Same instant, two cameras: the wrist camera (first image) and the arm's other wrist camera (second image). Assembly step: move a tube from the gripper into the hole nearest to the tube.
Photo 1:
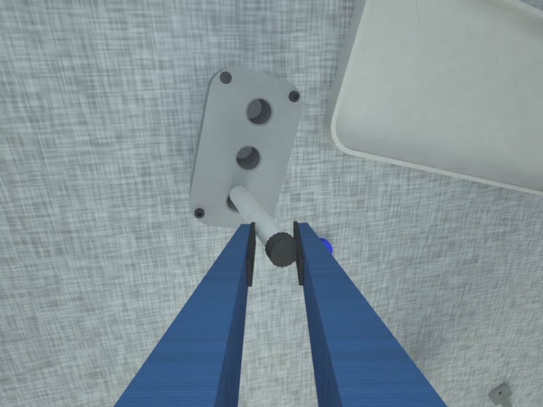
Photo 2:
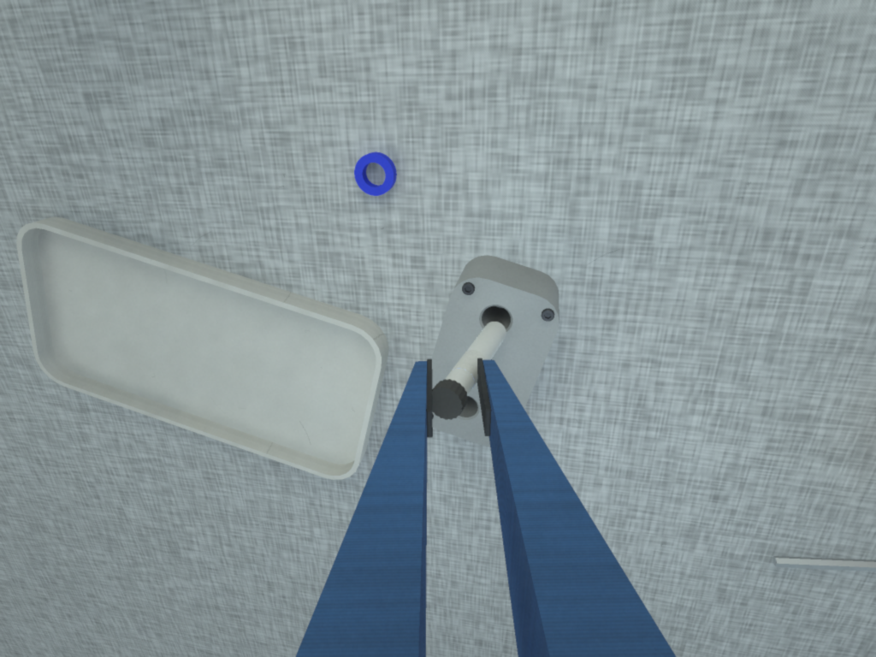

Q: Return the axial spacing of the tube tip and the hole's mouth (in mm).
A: 0.8

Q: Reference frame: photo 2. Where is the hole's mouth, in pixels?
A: x=495, y=320

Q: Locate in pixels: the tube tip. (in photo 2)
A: x=495, y=331

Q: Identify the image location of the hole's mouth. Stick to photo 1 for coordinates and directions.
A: x=238, y=201

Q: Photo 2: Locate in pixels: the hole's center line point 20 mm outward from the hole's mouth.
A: x=489, y=345

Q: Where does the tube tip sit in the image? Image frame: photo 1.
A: x=237, y=193

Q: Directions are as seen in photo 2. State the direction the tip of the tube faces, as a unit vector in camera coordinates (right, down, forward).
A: [0.36, -0.38, 0.85]

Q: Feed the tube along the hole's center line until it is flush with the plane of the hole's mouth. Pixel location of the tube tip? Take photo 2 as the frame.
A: x=496, y=330

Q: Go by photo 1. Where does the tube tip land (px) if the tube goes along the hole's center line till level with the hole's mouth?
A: x=237, y=193

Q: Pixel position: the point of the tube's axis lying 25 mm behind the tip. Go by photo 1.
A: x=255, y=216

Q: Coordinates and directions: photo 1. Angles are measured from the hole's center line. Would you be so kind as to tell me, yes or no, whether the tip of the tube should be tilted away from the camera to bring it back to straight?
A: Yes

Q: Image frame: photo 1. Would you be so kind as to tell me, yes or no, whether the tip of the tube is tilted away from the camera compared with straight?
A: No

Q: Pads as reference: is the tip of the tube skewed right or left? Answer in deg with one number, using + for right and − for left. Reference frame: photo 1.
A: -22

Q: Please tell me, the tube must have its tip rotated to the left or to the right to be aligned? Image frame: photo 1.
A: To the right.

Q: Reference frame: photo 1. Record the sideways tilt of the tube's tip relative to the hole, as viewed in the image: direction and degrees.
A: Left, 8°

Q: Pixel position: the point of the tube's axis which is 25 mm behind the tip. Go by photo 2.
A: x=475, y=360

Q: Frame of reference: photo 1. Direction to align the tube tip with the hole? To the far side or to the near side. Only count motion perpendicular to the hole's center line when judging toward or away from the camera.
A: Far side

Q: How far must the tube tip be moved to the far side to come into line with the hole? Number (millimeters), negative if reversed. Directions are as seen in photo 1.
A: 4.0

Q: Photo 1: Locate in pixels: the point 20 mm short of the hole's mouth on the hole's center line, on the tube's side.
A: x=244, y=218
